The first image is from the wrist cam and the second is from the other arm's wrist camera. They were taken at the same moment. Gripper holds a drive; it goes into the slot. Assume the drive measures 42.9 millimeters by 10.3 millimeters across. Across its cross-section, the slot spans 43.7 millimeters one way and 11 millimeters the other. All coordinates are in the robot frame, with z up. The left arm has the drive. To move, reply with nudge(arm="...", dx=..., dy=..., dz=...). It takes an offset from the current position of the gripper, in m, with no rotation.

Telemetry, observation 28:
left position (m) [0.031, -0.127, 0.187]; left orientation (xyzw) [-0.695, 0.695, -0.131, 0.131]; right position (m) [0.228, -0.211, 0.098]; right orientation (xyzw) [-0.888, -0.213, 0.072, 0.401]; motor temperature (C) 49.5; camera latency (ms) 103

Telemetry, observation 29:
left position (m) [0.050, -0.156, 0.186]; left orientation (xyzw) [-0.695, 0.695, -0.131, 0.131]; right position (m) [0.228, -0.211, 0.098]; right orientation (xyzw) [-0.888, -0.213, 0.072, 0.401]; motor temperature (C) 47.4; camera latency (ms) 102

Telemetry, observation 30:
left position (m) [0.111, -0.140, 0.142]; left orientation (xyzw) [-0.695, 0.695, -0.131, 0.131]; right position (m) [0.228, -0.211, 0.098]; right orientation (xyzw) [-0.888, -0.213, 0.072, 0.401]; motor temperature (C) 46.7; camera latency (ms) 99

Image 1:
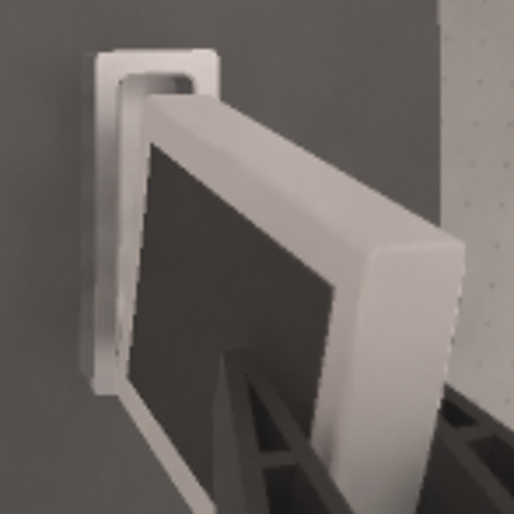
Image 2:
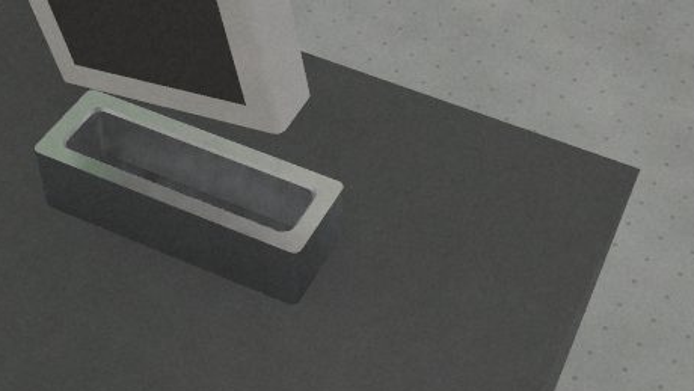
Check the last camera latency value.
99 ms
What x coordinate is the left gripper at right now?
0.111 m
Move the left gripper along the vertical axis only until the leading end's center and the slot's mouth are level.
nudge(arm="left", dx=0.000, dy=0.000, dz=-0.014)
